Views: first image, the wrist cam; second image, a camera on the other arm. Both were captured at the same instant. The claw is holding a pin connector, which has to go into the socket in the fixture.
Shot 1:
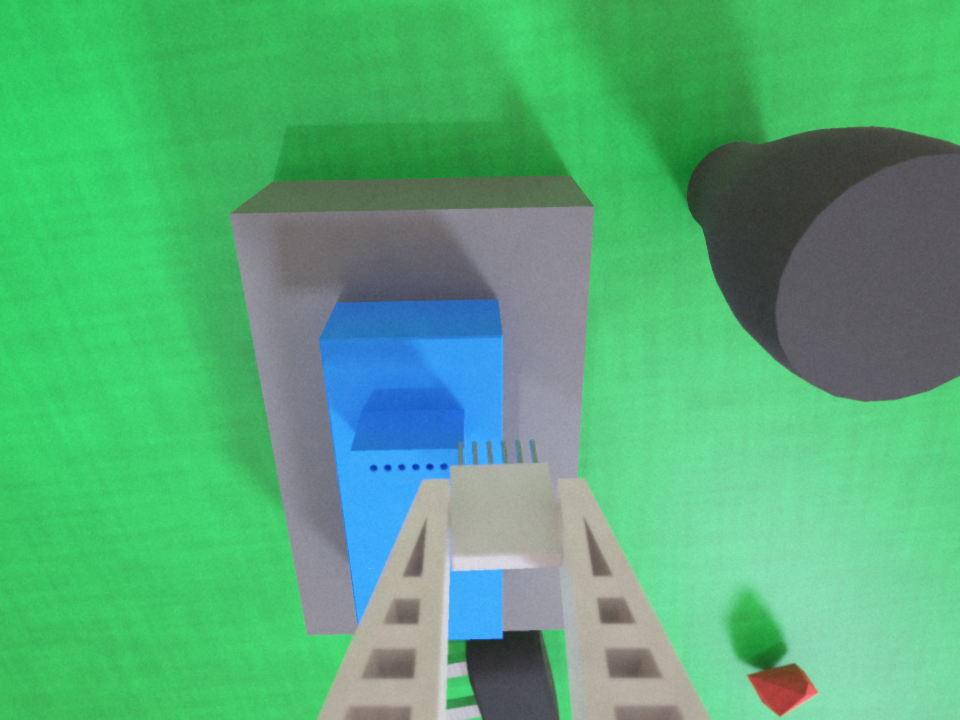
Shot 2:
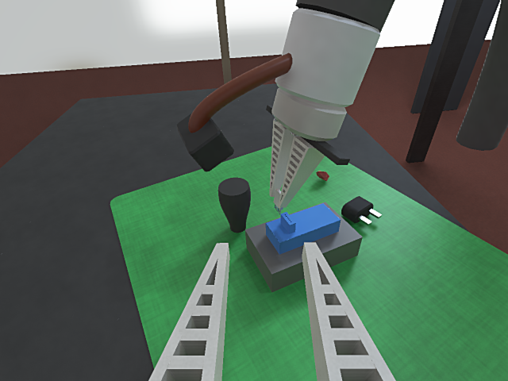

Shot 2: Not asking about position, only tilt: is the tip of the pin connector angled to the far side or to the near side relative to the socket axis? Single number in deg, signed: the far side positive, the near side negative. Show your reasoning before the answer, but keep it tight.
If it were straight, the pin connector would be seen about 49° from end-on
It's seen about 55° from end-on
Its rear end leans 55 - 49 = 6° to the far side, so its tip points to the near side
=> -6

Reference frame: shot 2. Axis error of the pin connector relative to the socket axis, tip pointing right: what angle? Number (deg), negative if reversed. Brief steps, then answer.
Tip at (277, 211)
20 mm back along its center line: (279, 196)
If it were straight, that would be at (277, 197)
The difference has a component of 2.2 px right
At about 0.91 px/mm, that's 2.2 / 0.91 = 2.4 mm
Its rear end leans asin(2.4 / 20) = 7° that way, so its tip points left
=> -7

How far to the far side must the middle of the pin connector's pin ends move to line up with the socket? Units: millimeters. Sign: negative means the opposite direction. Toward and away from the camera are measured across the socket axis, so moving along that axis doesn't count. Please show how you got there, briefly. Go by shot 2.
Shot 2: tip at (277, 211), socket at (288, 218)
Shot 1: tip at (496, 442), socket at (408, 467)
Let g be the gap along the axis, d the offset away from shot 2's camera, and s the offset to the right in shot 2
s ≈ -12.4 mm
In shot 2 it looks 7.6 mm out along the axis: 0.74 g + 0.67 d + 0.02 s = 7.6
In shot 1 it looks 14.7 mm across the axis (right is positive): 0.94 d - 0.34 s = 14.7
Solving: g = 0.5 mm, d = 11.2 mm
=> -11.2

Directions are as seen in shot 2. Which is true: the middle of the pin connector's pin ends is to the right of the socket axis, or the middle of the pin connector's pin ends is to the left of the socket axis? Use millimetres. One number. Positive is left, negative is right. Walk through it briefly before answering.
Tip at (277, 211), socket at (288, 218)
Gap along the axis ≈ 0.4 mm
Pushed straight in, it lands at (277, 211)
Its miss has a component of 11.0 px left
Scale that way ≈ 0.89 px/mm
Offset = 11.0 / 0.89 = 12.4 mm
=> 12.4

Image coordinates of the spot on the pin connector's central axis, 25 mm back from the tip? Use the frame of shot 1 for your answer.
(507, 559)

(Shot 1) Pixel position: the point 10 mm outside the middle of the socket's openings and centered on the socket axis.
(403, 502)

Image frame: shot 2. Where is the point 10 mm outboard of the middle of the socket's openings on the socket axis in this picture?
(288, 211)

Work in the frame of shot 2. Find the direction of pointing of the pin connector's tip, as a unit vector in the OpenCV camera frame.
[-0.09, 0.85, 0.53]

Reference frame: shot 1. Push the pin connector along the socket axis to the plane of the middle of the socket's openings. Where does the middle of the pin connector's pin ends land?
(496, 441)

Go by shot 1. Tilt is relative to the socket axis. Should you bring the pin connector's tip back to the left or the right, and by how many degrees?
The right, 2°

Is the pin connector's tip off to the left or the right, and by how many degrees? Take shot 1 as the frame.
The left, 2°
